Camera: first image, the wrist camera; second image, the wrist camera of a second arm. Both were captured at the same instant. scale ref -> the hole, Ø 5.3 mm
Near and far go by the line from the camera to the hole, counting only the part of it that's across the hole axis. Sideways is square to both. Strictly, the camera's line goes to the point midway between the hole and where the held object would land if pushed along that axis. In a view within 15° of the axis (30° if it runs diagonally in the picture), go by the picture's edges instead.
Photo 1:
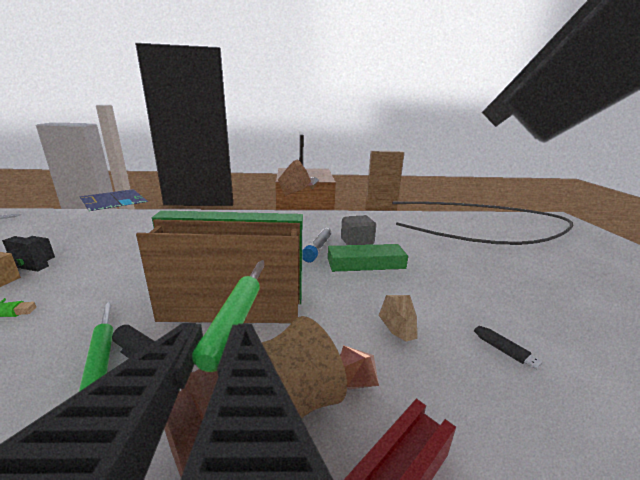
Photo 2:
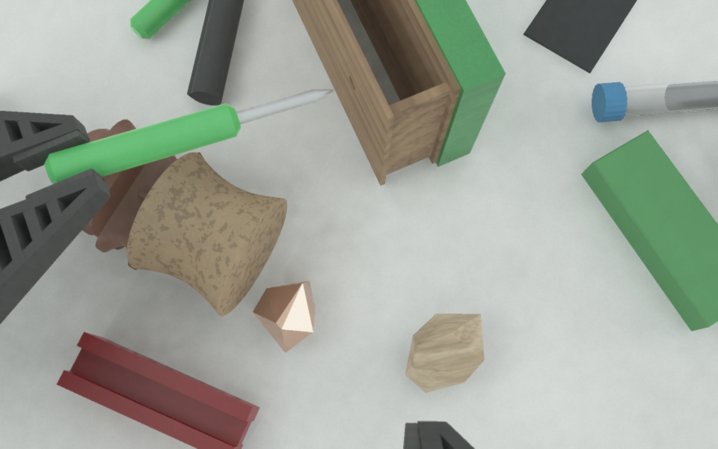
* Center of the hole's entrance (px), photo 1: (255, 274)
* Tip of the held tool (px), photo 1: (263, 260)
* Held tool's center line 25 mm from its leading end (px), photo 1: (252, 279)
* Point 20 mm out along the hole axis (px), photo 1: (249, 292)
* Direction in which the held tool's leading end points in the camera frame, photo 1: [0.03, -0.30, 0.95]
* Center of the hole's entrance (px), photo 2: (351, 83)
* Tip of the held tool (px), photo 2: (333, 90)
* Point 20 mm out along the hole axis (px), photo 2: (296, 105)
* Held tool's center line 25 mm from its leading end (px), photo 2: (255, 113)
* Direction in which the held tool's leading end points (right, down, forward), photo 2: [0.93, -0.31, 0.19]
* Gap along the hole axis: 9.1 mm
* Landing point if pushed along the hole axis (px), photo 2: (360, 79)
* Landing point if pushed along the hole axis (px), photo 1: (265, 253)
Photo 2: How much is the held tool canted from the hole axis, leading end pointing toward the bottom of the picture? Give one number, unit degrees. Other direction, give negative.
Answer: 6
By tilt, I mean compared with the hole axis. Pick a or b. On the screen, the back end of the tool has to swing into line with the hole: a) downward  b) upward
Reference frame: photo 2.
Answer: a
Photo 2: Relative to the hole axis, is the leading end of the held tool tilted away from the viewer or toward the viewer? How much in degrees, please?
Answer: 4° away
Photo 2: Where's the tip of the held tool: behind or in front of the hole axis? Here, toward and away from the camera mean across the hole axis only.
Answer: In front
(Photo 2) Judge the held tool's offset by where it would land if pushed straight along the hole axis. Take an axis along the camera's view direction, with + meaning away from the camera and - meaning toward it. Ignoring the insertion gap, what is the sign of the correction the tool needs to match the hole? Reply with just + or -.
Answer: +
